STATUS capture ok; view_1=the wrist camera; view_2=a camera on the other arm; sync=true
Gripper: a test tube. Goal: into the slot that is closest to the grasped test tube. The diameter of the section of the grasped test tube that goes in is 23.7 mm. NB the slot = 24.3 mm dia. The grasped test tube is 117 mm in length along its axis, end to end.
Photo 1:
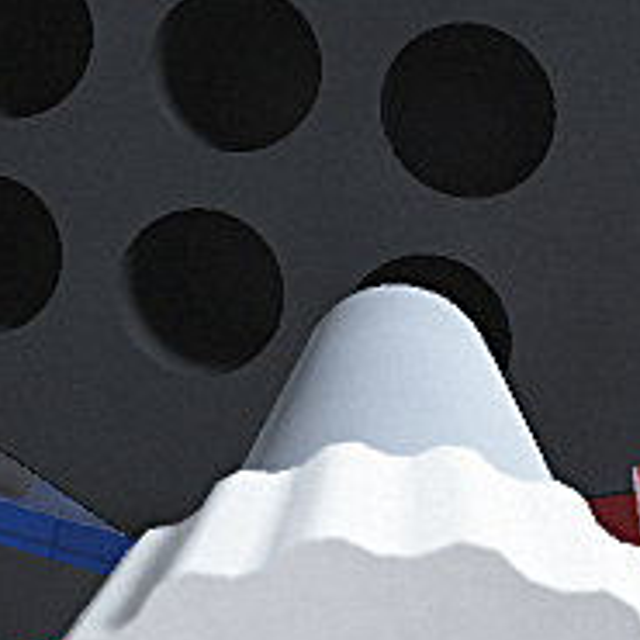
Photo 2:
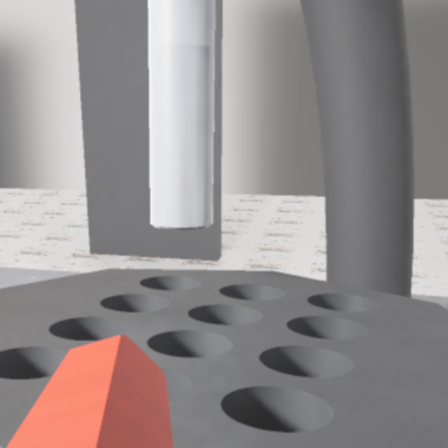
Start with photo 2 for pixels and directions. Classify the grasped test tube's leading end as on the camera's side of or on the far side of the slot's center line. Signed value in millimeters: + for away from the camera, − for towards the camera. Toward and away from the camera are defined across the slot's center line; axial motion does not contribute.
+1.4
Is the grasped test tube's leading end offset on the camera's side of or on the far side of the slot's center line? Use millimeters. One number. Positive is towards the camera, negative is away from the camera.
-1.4
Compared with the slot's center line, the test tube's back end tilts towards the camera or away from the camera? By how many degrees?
away, 0.4°
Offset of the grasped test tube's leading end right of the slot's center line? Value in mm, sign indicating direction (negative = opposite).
+3.9
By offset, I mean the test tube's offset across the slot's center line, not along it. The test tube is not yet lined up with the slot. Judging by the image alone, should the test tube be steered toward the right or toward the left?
Toward the left
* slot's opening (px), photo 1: [425, 341]
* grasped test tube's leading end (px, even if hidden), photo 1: [396, 381]
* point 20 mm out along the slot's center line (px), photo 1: [426, 361]
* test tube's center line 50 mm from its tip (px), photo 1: [396, 478]
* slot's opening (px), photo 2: [170, 283]
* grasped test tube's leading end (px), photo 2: [181, 225]
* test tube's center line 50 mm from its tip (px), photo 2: [181, 90]
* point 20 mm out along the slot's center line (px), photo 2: [171, 232]
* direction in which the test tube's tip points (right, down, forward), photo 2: [0.01, 0.97, 0.23]
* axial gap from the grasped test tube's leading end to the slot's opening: 22.5 mm
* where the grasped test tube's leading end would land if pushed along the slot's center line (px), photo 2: [180, 282]
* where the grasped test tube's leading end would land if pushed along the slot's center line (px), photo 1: [399, 355]
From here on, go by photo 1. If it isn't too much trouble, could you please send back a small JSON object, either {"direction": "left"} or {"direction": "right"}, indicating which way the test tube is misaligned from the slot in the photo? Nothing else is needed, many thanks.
{"direction": "left"}
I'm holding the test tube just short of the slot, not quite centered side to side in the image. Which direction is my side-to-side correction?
Rightward.
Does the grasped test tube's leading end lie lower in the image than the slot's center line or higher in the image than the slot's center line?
lower
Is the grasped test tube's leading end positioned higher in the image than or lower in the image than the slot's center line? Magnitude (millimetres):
lower, 2.3 mm
